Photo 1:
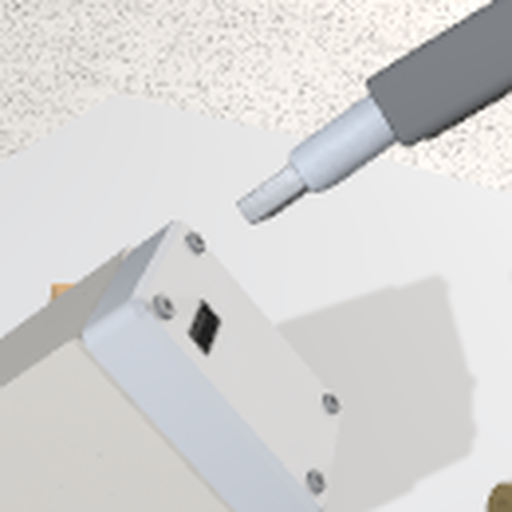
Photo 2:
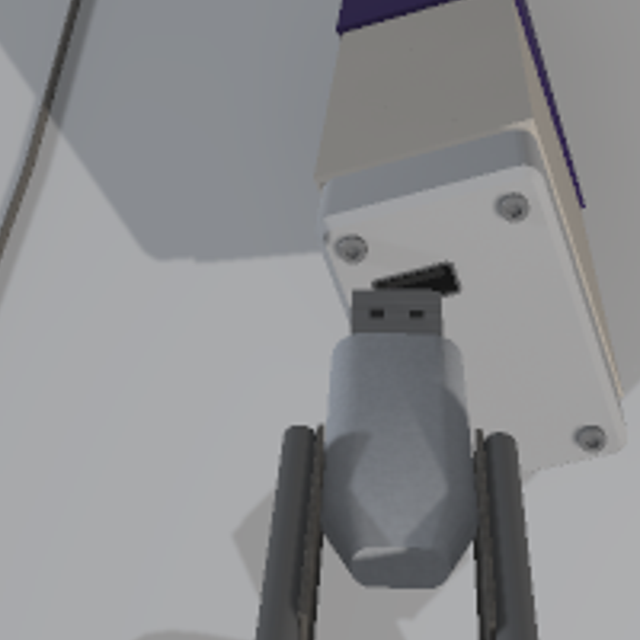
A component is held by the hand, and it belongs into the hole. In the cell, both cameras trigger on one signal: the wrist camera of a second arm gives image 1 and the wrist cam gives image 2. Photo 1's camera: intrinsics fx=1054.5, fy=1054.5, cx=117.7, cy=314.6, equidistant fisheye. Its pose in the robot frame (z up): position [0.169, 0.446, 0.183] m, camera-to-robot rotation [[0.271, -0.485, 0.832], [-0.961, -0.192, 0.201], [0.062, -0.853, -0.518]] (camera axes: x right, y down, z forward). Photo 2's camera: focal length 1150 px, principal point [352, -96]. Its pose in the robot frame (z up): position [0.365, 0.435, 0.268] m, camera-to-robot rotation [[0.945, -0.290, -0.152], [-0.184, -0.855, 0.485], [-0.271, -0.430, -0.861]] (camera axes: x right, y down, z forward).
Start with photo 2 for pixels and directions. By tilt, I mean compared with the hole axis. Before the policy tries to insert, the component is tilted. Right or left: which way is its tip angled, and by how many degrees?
Left, 2 degrees

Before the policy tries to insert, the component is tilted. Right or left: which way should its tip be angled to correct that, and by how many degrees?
Right, 2 degrees

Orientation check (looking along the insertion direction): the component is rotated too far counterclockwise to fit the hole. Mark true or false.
False

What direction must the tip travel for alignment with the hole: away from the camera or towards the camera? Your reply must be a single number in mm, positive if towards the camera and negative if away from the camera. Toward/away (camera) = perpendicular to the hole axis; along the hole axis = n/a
-12.0

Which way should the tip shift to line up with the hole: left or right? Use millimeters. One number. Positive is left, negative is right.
-2.9

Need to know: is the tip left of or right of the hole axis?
left
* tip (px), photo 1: [254, 210]
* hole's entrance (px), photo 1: [204, 327]
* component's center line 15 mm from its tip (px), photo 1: [324, 160]
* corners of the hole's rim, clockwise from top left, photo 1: [203, 301], [220, 320], [206, 355], [188, 334]
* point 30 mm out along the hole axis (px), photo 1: [338, 241]
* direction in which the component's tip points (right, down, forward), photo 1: [-0.72, 0.51, 0.48]
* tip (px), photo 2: [395, 303]
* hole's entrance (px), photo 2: [416, 286]
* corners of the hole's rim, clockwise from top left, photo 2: [373, 283], [449, 263], [459, 290], [383, 309]
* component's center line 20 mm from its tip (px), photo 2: [397, 402]
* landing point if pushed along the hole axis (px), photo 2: [400, 218]
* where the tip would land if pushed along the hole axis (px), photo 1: [163, 273]
